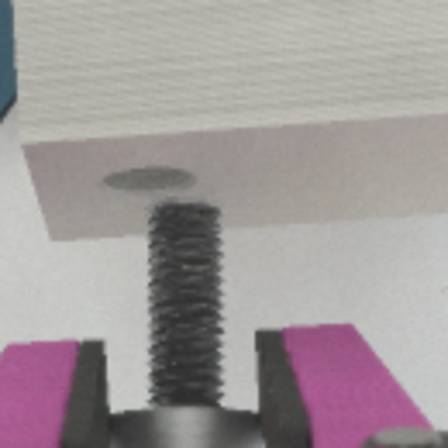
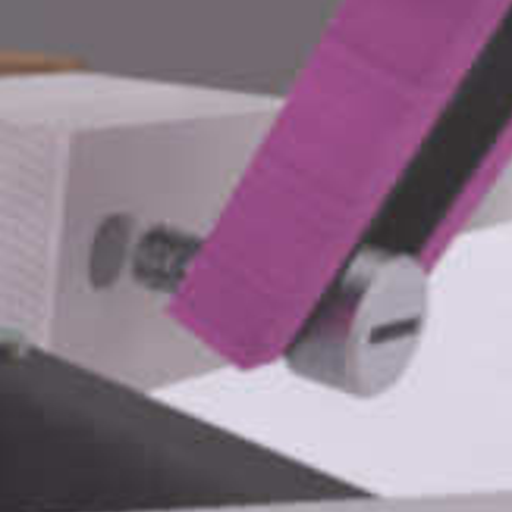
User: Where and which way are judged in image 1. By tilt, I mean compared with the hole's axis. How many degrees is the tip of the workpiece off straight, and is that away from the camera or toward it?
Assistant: 4.4°, toward the camera
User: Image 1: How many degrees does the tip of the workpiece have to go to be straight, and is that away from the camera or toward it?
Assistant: 4.4°, away from the camera
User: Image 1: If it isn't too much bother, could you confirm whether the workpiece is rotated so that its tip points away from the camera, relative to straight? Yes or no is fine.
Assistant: No
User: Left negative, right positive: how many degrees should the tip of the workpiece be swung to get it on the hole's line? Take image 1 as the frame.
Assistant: -4.0°
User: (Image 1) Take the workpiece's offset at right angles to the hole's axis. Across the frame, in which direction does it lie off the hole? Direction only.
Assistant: right
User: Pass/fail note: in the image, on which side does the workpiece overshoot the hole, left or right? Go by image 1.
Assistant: Right
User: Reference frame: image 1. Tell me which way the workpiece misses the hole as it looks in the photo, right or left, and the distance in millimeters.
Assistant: Right, 3.6 millimeters
